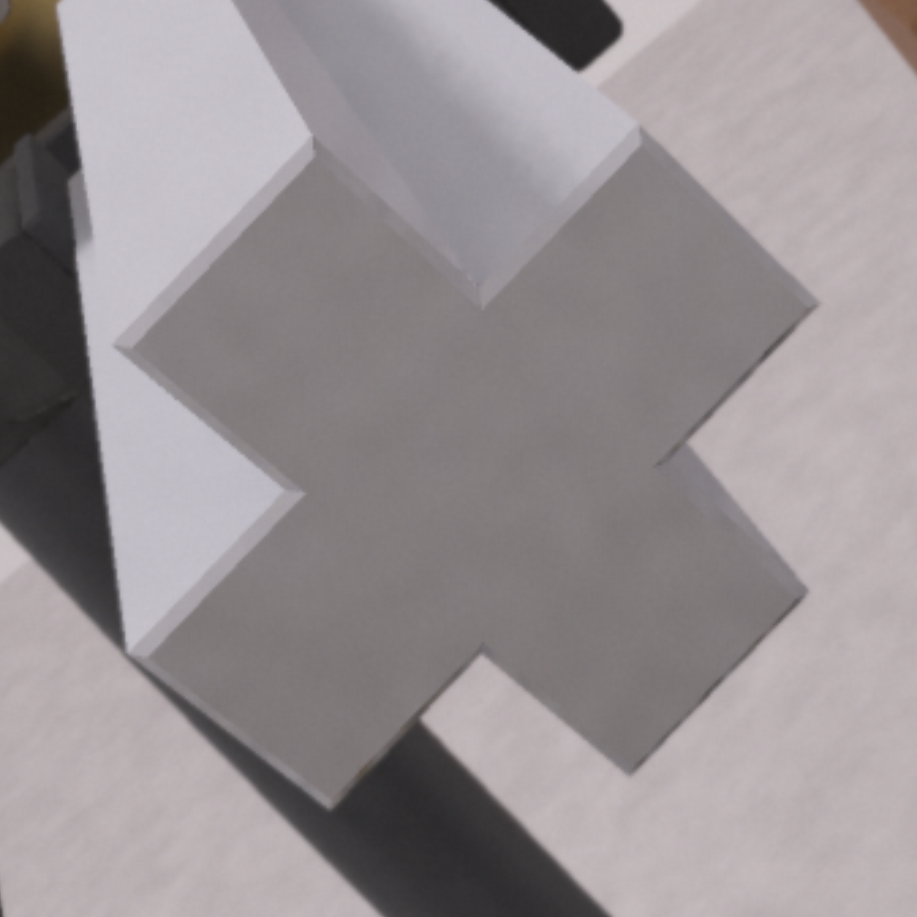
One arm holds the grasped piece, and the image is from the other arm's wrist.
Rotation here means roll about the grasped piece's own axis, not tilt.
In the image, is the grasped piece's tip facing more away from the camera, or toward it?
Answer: Toward
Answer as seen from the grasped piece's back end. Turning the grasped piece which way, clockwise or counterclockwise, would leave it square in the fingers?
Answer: Counterclockwise
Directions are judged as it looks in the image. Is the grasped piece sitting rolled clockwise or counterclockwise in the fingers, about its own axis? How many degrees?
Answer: 5.1° counterclockwise
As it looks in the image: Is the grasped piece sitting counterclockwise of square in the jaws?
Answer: Yes
